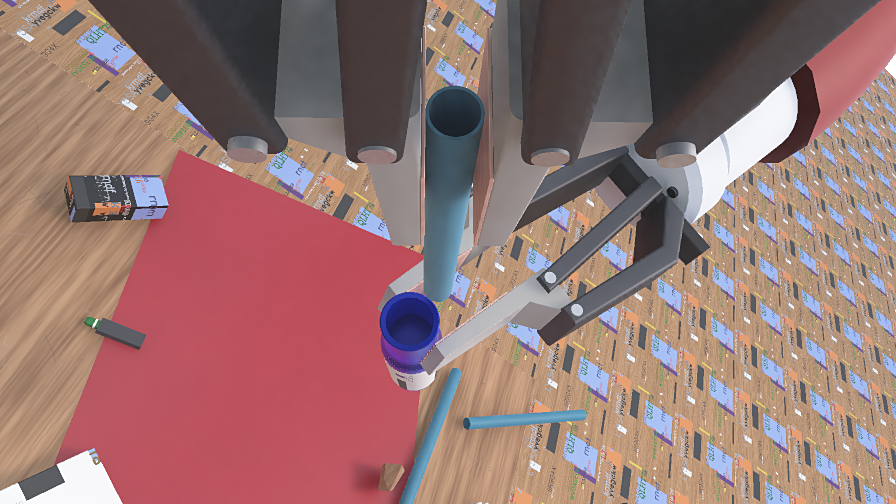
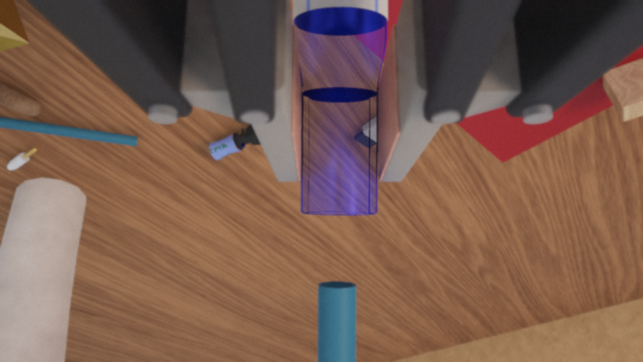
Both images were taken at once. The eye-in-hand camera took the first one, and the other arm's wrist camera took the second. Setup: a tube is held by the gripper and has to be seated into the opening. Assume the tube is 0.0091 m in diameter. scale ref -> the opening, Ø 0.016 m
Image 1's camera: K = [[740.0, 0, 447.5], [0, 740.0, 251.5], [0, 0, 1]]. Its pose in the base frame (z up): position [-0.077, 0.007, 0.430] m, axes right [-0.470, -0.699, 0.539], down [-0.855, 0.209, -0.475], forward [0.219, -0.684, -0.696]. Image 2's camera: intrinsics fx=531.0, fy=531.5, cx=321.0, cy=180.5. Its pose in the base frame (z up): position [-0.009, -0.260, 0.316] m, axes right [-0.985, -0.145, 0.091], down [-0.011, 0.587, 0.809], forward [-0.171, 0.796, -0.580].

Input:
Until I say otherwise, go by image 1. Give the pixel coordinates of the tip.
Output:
[437, 287]
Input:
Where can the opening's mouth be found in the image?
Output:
[409, 321]
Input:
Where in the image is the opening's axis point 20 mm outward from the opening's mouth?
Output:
[408, 309]
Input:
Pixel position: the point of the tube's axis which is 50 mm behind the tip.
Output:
[442, 243]
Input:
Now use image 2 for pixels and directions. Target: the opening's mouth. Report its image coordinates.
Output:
[338, 213]
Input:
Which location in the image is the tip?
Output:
[337, 284]
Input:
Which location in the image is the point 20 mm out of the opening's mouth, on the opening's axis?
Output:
[338, 290]
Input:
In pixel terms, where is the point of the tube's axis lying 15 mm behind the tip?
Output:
[336, 348]
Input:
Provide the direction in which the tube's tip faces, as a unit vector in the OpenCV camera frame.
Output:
[0.01, -1.00, 0.01]
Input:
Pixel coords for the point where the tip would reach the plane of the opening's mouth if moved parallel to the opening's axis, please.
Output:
[337, 215]
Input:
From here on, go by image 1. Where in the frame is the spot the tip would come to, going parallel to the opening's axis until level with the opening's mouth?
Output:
[436, 298]
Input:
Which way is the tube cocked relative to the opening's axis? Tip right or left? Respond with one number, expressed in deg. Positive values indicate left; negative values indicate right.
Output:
0
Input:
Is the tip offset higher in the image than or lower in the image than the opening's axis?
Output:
Higher
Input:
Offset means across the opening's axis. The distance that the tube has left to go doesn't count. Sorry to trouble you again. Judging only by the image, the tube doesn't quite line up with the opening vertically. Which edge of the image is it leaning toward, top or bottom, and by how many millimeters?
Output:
Top, 7.8 mm
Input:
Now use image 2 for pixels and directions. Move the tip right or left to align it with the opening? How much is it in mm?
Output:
Right, 0.3 mm
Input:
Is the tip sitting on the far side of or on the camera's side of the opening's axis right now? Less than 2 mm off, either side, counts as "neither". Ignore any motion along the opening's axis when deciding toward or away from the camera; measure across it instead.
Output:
Camera's side
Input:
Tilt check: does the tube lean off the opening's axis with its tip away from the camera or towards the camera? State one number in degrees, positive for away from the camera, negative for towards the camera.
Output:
0
